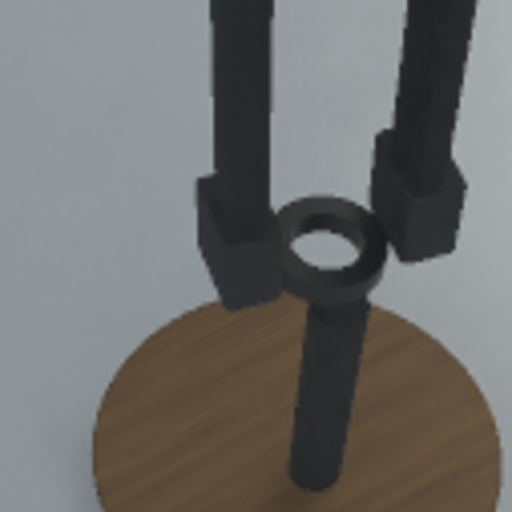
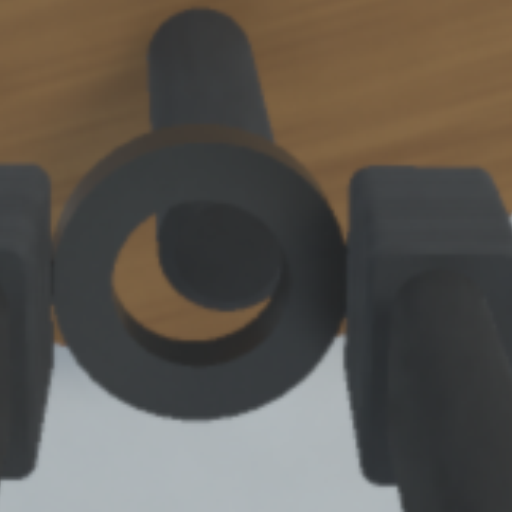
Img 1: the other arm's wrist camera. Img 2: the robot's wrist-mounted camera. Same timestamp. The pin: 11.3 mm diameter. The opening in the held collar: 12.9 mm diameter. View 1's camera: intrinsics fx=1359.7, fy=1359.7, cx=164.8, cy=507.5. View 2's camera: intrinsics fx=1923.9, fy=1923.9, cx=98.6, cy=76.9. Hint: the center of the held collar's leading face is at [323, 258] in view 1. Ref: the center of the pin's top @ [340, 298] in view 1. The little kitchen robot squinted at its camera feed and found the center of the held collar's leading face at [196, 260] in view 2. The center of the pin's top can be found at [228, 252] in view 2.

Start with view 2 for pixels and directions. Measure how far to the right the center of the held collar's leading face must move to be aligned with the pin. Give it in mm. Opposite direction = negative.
2.5
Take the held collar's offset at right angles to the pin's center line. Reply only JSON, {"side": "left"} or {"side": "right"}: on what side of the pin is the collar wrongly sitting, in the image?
{"side": "left"}
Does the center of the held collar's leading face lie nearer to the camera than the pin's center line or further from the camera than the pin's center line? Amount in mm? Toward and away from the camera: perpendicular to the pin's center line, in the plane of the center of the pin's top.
Nearer, 3.1 mm
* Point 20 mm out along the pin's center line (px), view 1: [351, 221]
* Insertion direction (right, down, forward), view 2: [0.01, -0.28, 0.96]
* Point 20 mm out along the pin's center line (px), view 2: [244, 359]
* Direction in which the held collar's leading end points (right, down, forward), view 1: [-0.03, 0.53, 0.84]
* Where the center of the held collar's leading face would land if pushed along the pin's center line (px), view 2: [191, 219]
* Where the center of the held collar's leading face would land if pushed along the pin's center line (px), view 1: [319, 291]
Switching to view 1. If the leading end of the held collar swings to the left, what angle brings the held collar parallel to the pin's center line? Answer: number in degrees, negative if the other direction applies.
-2
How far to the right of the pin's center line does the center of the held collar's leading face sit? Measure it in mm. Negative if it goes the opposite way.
-3.8
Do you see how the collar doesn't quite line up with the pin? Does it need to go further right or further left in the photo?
It needs to go further right.
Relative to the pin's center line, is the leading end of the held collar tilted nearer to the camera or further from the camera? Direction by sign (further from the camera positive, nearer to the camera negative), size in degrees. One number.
-1
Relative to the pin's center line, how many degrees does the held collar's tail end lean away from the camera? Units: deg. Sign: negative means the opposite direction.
1
